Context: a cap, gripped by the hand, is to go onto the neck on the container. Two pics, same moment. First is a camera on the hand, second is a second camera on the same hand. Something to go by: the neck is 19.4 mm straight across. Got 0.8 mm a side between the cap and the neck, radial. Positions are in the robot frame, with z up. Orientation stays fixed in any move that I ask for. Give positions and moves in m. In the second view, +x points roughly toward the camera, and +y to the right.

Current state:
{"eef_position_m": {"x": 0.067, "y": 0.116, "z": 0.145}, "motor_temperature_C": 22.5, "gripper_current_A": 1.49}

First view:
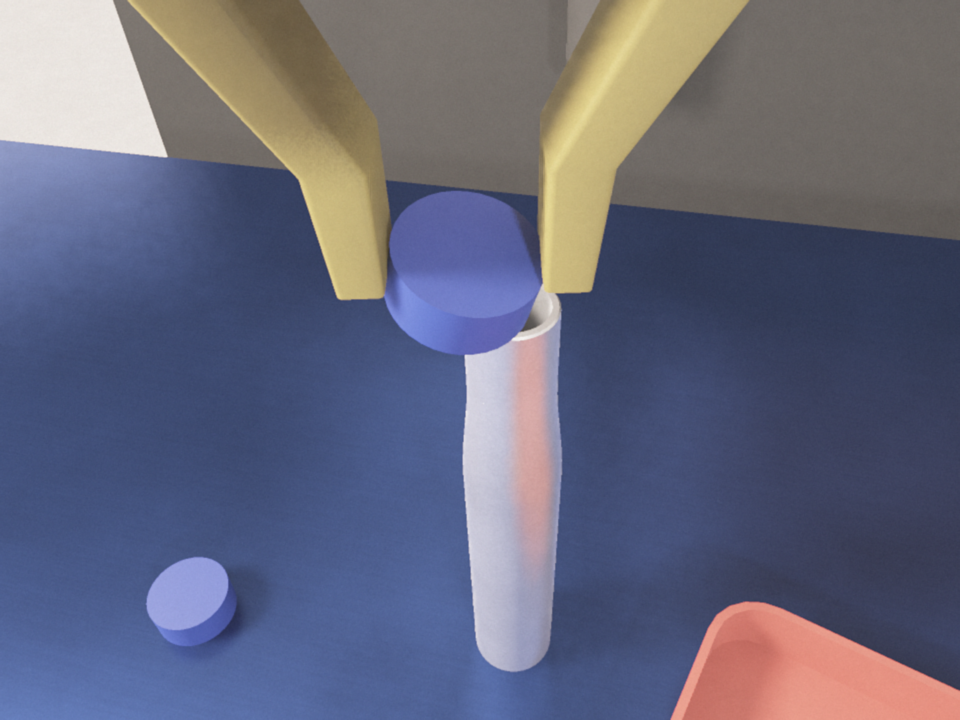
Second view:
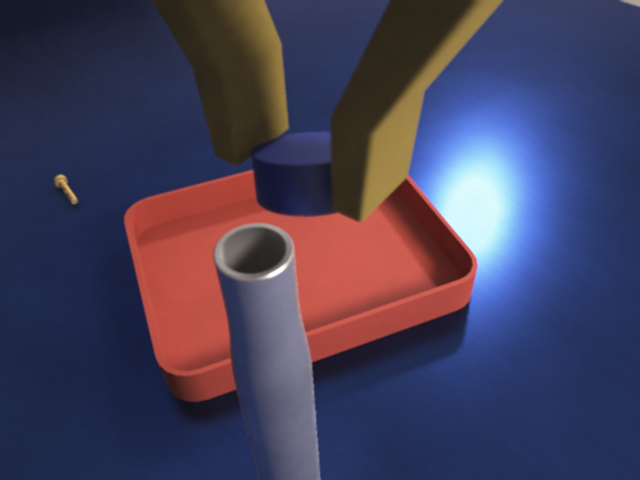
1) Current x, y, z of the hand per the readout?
{"x": 0.067, "y": 0.116, "z": 0.145}
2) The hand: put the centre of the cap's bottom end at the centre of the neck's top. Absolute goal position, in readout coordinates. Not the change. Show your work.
Now at {"x": 0.067, "y": 0.116, "z": 0.145}
Move by {"x": 0.003, "y": -0.015, "z": -0.013}
x: 0.067 + 0.003 = 0.070
y: 0.116 - 0.015 = 0.101
z: 0.145 - 0.013 = 0.132
=> {"x": 0.070, "y": 0.101, "z": 0.132}
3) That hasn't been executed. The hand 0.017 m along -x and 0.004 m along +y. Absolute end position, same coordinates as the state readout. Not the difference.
{"x": 0.050, "y": 0.120, "z": 0.145}
